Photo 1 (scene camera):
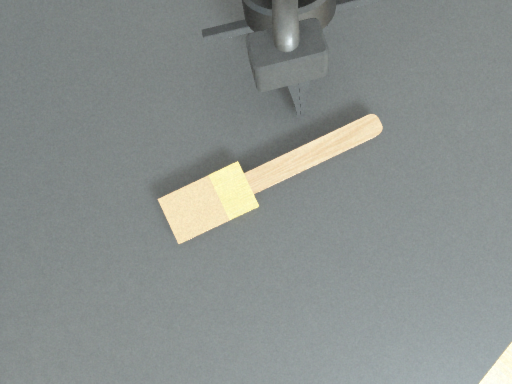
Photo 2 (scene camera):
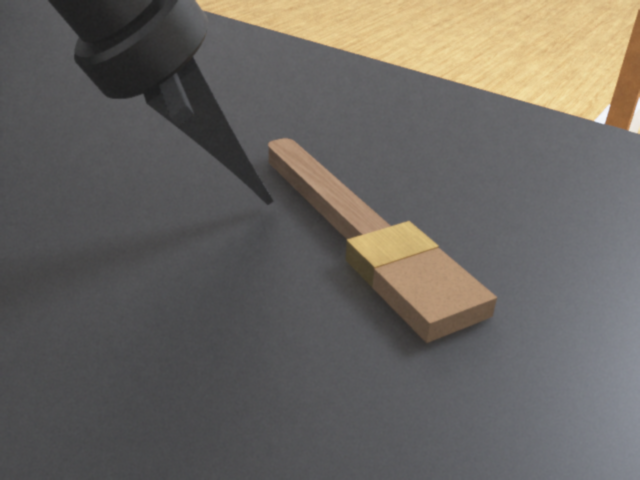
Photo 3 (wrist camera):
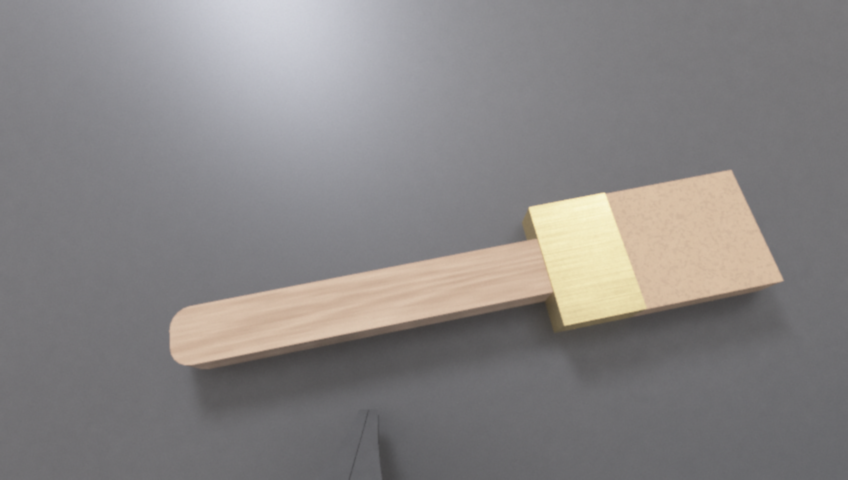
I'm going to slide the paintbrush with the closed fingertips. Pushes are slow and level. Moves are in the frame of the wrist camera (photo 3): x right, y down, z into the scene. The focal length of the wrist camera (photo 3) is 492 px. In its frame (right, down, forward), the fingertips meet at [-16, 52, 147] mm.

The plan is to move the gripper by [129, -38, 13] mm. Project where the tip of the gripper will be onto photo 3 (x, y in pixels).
[770, 283]

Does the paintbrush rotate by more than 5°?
No
